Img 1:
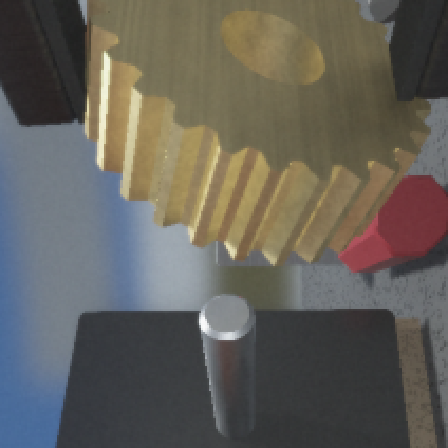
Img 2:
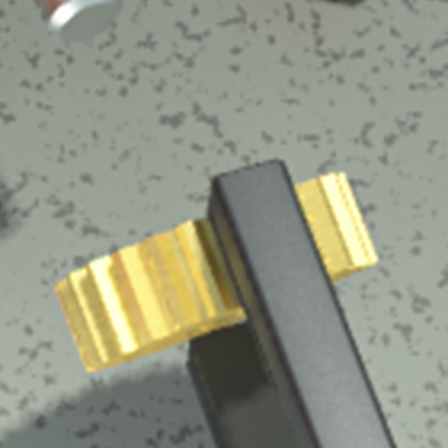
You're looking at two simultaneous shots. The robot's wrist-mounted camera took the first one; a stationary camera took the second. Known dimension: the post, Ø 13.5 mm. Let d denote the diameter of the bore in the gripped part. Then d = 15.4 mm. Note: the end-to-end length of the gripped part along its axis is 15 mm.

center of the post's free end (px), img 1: (226, 313)
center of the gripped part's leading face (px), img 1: (240, 144)
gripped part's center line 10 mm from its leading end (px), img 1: (261, 82)
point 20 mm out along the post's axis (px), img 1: (221, 251)
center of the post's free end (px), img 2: (88, 22)
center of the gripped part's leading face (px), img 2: (198, 231)
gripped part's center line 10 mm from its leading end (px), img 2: (220, 289)
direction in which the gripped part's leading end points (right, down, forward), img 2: [-0.35, -0.93, 0.07]
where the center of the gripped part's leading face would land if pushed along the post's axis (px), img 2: (102, 30)
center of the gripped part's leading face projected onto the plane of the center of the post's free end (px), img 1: (244, 303)

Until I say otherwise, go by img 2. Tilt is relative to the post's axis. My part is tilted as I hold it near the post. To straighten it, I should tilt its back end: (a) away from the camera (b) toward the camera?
b

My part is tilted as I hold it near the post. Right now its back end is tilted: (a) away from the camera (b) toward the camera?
a

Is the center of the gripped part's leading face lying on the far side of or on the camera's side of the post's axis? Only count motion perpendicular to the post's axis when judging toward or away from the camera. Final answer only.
far side

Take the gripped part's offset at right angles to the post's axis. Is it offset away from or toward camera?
Away

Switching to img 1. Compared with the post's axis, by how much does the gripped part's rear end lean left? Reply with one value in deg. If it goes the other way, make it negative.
-19

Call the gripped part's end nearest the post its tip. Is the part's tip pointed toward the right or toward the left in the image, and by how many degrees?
Toward the left, 19°
